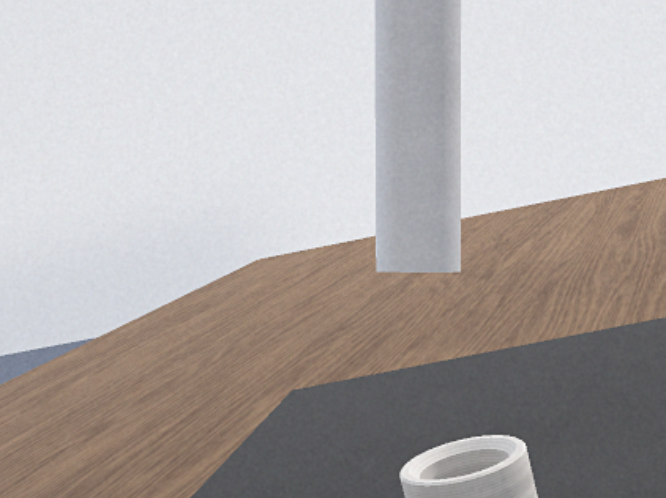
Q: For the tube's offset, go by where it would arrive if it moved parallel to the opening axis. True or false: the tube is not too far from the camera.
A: False

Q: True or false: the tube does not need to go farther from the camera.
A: True

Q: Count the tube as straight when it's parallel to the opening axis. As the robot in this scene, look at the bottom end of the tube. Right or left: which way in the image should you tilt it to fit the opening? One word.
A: right

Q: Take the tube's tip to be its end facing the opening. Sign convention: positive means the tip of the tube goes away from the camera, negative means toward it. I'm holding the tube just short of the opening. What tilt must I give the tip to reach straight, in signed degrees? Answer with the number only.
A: 7

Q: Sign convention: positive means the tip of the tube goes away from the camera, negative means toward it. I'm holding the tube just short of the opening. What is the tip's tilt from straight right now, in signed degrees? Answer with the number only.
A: -7

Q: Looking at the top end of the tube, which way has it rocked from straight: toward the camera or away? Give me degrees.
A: Away from the camera, 7°
